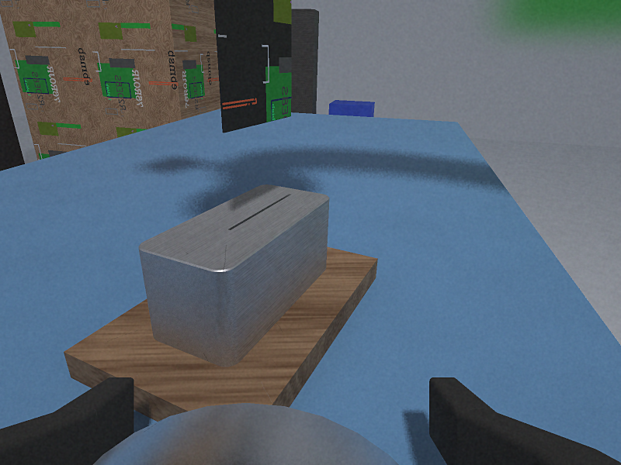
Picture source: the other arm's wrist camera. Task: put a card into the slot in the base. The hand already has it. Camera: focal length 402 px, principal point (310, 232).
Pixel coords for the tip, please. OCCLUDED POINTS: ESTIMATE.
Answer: (261, 123)
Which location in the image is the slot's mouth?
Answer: (263, 209)
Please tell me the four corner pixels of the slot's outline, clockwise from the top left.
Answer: (229, 228), (288, 194), (290, 194), (231, 229)
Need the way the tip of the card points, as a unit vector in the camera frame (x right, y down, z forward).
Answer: [-0.02, 0.91, 0.41]
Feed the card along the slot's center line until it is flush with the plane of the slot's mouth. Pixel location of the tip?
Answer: (263, 209)
